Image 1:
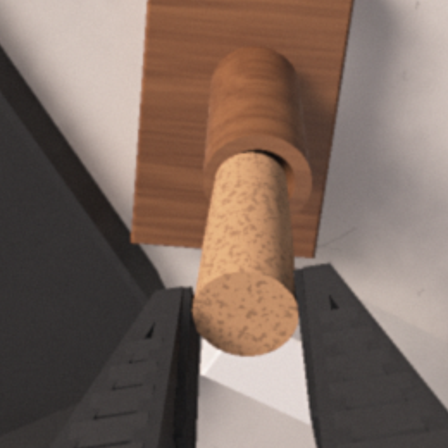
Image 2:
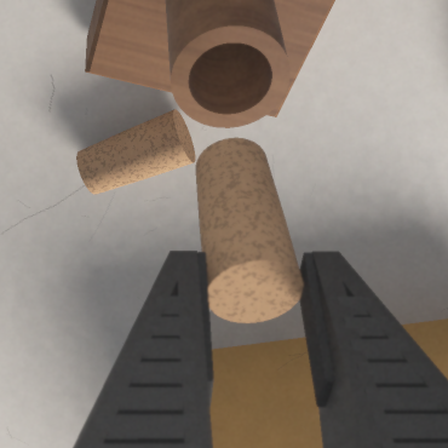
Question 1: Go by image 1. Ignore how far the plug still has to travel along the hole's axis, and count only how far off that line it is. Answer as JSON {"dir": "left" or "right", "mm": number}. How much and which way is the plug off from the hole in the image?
{"dir": "left", "mm": 1.2}
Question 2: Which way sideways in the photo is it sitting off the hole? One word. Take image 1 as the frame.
left
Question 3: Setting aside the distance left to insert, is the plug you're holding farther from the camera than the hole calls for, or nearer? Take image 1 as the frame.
Nearer
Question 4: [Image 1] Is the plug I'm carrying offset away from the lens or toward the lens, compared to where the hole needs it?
It's offset toward the lens.
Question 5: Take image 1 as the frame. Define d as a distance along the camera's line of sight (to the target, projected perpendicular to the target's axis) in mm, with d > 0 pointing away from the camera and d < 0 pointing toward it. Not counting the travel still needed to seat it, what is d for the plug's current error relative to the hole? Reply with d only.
-8.6
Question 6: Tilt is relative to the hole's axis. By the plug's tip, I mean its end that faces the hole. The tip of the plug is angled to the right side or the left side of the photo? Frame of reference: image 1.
It is angled to the right side.
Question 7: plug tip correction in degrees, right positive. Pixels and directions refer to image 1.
-2
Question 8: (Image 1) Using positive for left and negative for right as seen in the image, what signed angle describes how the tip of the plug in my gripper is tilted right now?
-2°
